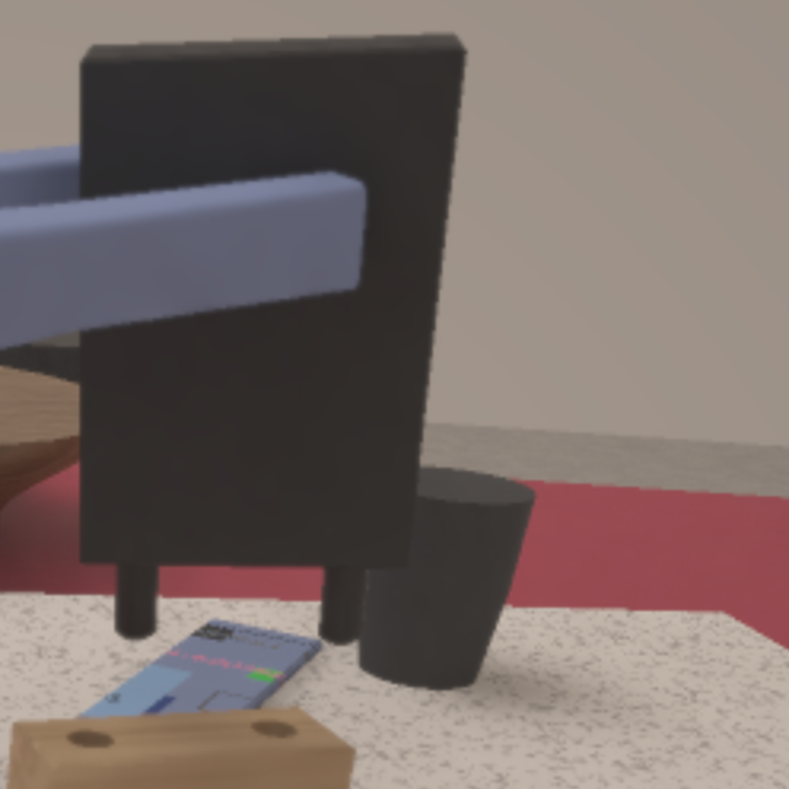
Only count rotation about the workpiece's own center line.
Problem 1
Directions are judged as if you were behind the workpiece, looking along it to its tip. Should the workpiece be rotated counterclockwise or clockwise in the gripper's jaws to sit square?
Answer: Counterclockwise
